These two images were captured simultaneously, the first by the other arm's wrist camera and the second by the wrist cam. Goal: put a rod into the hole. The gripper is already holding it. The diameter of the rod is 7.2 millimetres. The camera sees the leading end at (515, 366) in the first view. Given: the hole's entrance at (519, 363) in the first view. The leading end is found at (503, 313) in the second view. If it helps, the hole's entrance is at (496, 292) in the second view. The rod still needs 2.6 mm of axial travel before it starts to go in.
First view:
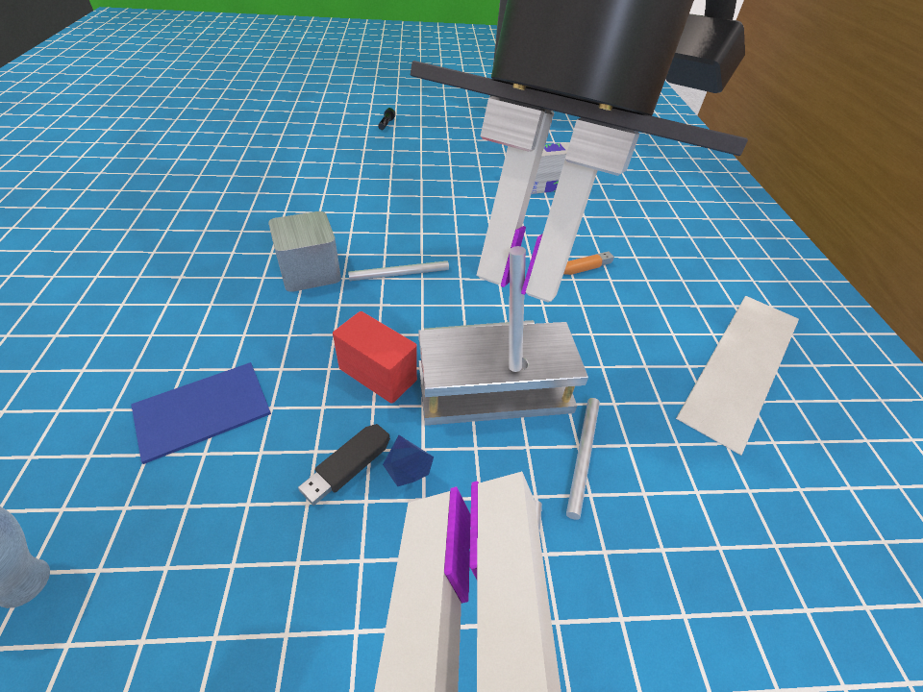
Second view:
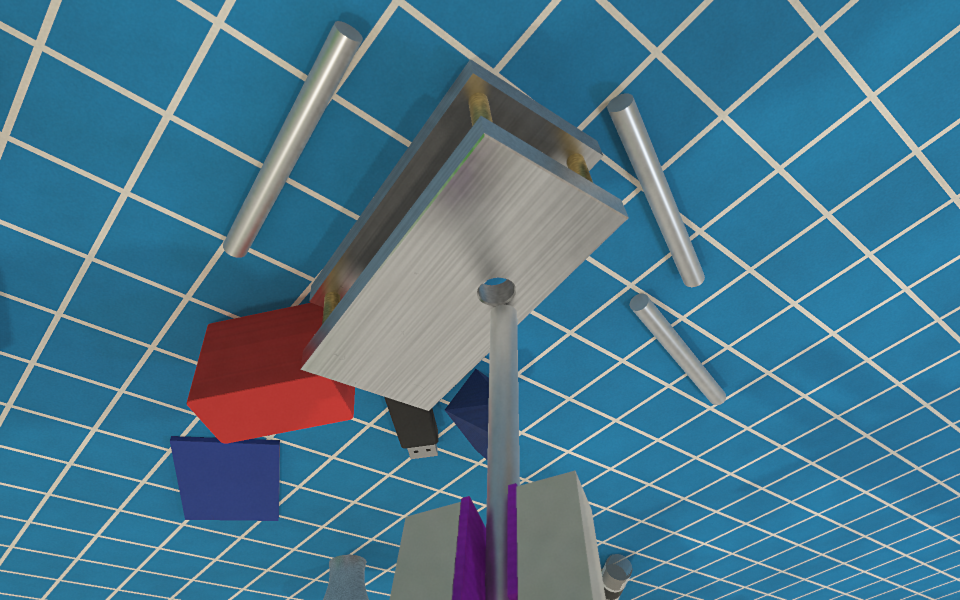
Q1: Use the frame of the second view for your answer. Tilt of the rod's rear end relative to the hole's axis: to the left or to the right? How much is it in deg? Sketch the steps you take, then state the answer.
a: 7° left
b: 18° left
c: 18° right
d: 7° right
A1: Leading end at (503, 313)
50 mm back along its center line: (503, 487)
If it were straight, that would be at (531, 480)
The difference has a component of 28.9 px to the left
At about 4.6 px/mm, that's 28.9 / 4.6 = 6.3 mm
Its rear end leans asin(6.3 / 50) = 7° that way, so its leading end points to the right
So: a

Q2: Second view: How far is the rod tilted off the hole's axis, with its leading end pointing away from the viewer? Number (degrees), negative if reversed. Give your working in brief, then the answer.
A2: If it were straight, the rod would be seen about 47° from end-on
It's seen about 50° from end-on
Its rear end leans 50 - 47 = 3° away from the viewer, so its leading end points toward the viewer
So: -3

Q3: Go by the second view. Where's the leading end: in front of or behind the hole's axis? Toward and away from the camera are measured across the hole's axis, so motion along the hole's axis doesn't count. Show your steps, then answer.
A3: The second view: leading end at (503, 313), hole at (496, 292)
The first view: leading end at (515, 366), hole at (519, 363)
Let g be the gap along the axis, d the offset away from the second view's camera, and s the offset to the right in the second view
s ≈ 1.0 mm
In the second view it looks 6.0 mm out along the axis: 0.71 g + 0.71 d = 6.0
In the first view it looks -2.6 mm out along the axis: 0.66 g - 0.68 d - 0.32 s = -2.6
Solving: g = 2.6 mm, d = 5.9 mm
So: Behind

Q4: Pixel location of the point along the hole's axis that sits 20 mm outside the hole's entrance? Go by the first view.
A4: (524, 338)

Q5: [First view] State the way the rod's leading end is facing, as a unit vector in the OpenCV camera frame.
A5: [0.07, 0.72, 0.70]

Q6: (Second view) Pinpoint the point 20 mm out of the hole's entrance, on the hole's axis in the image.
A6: (505, 349)

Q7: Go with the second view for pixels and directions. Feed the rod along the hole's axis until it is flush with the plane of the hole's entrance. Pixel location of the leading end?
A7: (502, 306)

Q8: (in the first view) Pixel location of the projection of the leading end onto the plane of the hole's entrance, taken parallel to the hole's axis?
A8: (514, 369)

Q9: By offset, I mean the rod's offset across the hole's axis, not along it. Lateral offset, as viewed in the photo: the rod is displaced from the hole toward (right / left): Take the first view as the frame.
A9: Left
